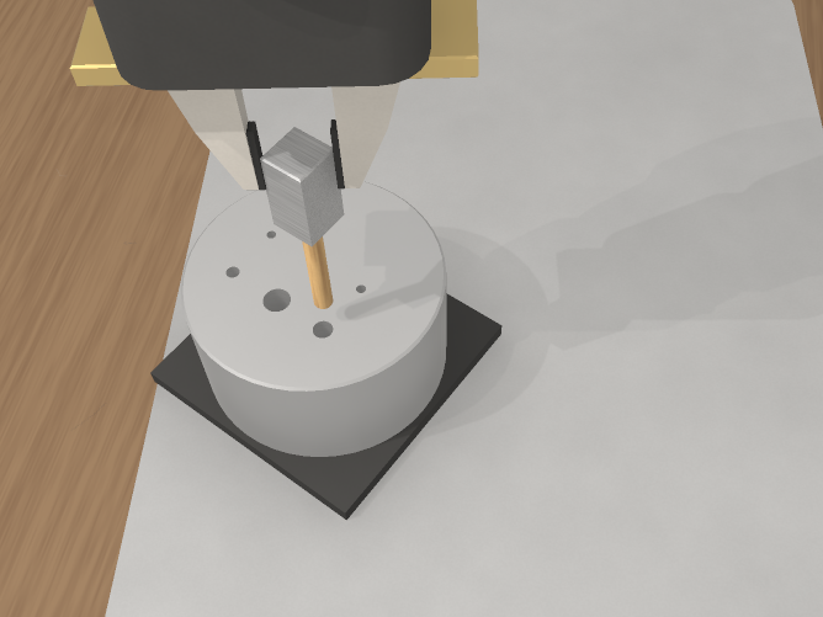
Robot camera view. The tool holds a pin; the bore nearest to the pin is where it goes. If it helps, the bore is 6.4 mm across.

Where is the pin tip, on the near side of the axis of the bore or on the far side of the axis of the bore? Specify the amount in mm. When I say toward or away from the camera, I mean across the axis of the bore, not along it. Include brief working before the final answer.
Bottom at (323, 301), bore at (322, 329)
Gap along the axis ≈ 11.2 mm
Pushed straight in, it lands at (327, 321)
Its miss has a component of 7.0 px to the far side
Scale that way ≈ 2.64 px/mm
Offset = 7.0 / 2.64 = 2.7 mm
Final answer: 2.7 mm to the far side

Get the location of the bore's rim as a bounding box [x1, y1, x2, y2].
[312, 321, 333, 338]

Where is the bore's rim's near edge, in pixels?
(324, 337)

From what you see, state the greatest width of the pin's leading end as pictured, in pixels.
19

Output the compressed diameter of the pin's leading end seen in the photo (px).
16

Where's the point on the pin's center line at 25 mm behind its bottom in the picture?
(314, 250)

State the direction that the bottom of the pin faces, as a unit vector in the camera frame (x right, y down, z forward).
[0.06, 0.55, 0.83]

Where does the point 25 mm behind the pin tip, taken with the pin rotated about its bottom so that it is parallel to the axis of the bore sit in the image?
(314, 250)

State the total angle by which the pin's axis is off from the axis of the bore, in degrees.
0
